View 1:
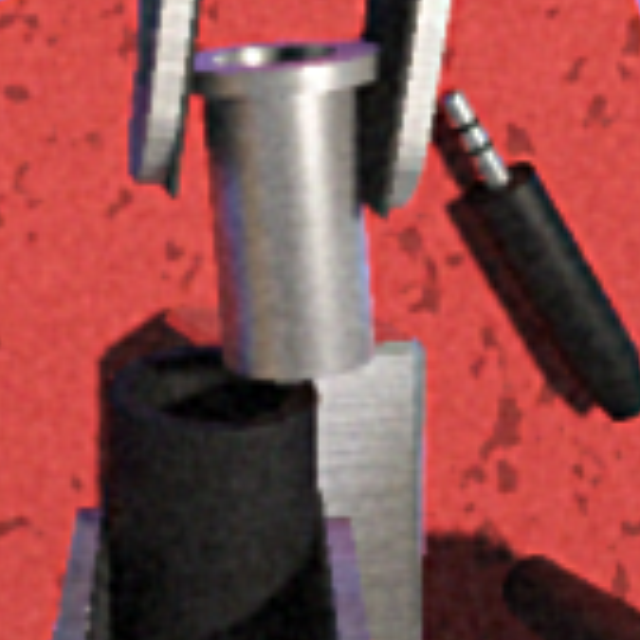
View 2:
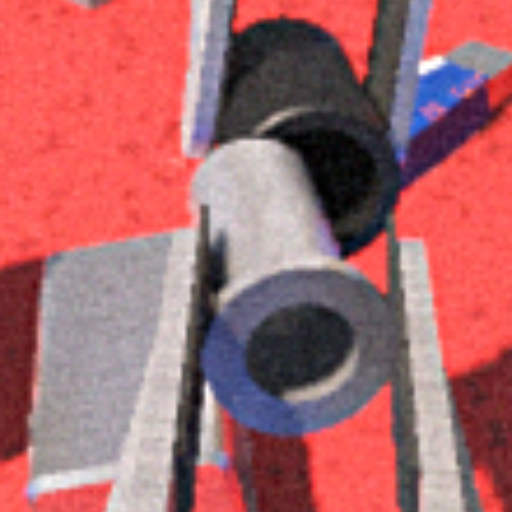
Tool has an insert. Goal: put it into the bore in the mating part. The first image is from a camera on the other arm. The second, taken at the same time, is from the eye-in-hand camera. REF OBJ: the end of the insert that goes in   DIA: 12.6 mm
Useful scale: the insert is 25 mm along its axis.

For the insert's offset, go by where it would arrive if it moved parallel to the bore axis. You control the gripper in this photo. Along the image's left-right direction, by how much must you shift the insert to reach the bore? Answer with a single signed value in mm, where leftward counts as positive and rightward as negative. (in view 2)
-7 mm
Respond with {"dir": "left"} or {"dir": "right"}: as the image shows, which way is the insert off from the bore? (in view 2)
{"dir": "left"}
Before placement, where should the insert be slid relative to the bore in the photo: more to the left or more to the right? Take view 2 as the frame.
It should be slid more to the right.
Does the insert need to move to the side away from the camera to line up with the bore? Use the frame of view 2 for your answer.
Yes
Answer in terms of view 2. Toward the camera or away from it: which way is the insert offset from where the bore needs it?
Toward
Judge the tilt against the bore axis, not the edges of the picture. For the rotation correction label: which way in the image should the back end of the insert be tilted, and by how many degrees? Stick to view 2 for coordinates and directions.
Left, 2°
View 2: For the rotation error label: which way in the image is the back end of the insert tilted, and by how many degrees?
Right, 2°
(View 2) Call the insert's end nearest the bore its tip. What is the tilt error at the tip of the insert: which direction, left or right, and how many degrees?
Left, 2°
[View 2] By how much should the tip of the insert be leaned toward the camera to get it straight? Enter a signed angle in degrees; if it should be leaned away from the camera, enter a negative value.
-7°
